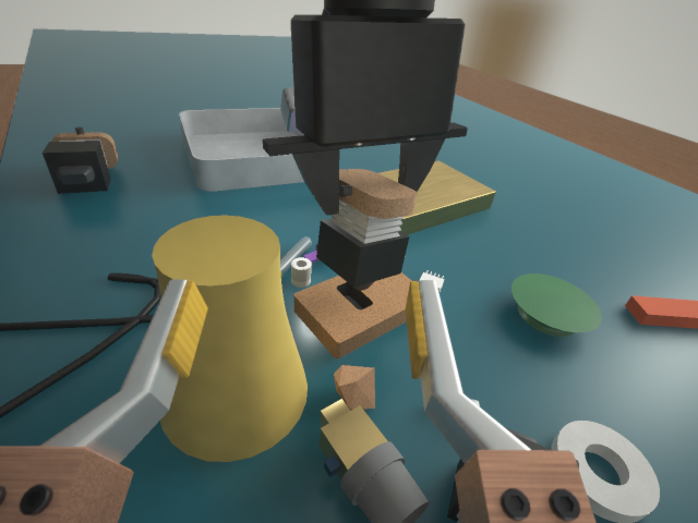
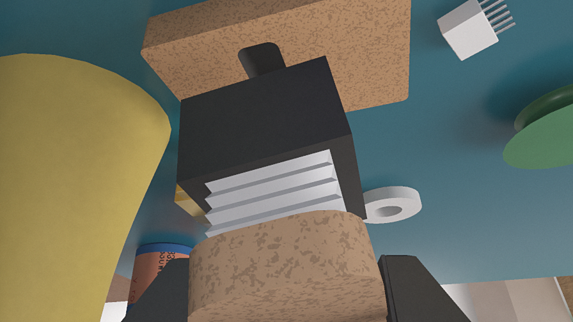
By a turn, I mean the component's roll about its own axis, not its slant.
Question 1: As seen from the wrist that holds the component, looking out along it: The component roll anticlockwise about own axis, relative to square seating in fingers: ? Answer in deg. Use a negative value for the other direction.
+14
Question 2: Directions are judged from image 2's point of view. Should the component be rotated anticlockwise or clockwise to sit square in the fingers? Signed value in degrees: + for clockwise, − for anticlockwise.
+14
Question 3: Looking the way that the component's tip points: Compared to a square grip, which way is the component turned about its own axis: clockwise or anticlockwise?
Anticlockwise
